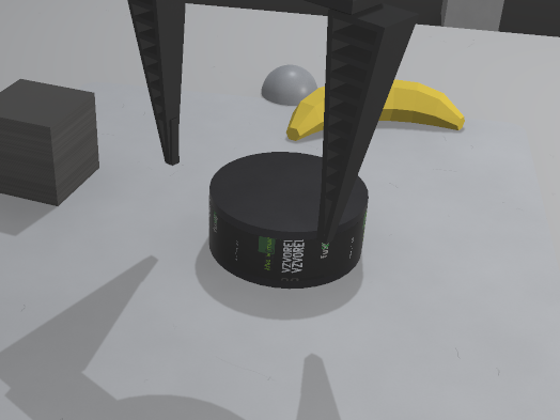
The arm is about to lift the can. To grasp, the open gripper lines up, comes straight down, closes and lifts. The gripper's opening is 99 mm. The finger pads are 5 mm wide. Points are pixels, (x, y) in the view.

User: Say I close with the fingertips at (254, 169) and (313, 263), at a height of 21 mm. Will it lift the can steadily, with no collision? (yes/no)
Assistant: yes
